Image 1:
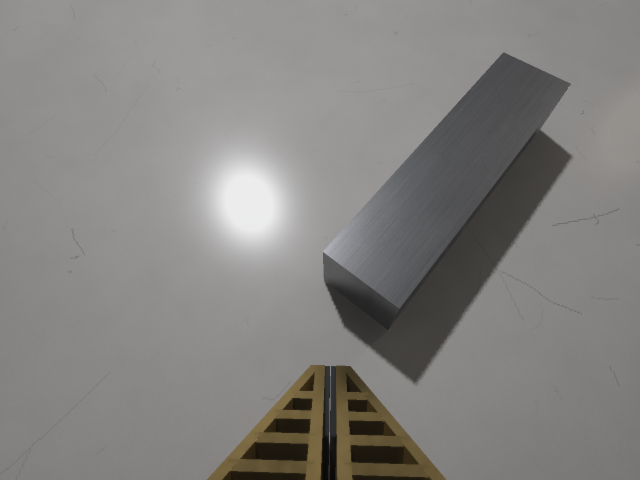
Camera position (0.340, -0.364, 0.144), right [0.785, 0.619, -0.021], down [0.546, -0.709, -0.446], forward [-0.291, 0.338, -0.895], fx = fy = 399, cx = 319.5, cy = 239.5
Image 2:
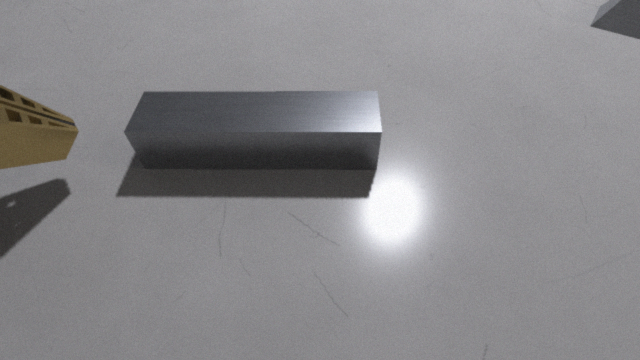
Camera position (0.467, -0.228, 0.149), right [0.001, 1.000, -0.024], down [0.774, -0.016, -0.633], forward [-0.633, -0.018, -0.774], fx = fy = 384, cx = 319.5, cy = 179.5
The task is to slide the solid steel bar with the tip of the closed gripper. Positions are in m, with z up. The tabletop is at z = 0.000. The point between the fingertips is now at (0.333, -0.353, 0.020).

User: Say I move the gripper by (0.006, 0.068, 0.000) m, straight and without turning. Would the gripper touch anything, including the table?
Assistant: Yes
